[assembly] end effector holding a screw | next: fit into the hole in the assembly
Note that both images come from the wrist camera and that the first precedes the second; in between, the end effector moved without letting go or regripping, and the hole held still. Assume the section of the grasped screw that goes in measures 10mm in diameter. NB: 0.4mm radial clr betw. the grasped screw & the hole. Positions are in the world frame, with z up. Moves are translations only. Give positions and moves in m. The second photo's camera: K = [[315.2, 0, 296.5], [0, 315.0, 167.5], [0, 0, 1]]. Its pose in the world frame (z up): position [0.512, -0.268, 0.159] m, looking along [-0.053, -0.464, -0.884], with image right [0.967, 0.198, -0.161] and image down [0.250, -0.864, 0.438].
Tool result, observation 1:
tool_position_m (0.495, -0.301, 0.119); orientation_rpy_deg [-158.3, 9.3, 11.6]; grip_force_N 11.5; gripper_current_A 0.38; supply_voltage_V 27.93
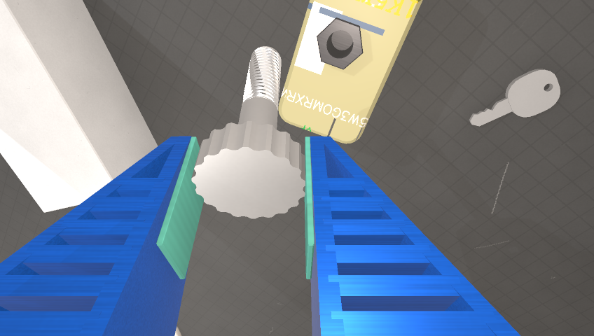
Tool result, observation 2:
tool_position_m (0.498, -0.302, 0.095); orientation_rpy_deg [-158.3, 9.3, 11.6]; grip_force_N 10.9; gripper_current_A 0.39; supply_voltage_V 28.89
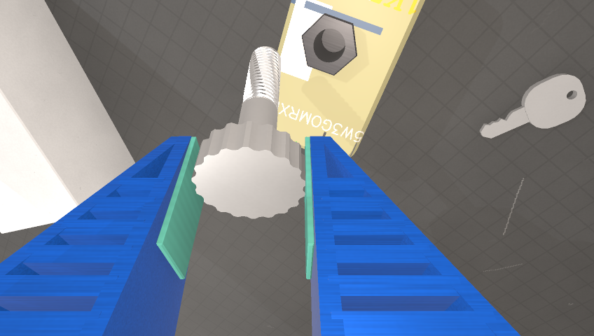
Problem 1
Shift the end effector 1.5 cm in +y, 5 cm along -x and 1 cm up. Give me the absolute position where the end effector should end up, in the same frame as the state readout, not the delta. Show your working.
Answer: Now at (0.498, -0.302, 0.095)
Move by (-0.050, 0.015, 0.010)
x: 0.498 - 0.050 = 0.448
y: -0.302 + 0.015 = -0.287
z: 0.095 + 0.010 = 0.105
=> (0.448, -0.287, 0.105)

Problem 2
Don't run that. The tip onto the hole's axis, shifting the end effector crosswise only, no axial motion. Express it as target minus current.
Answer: (0.018, 0.007, 0.000)

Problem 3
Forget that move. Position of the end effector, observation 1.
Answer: (0.495, -0.301, 0.119)
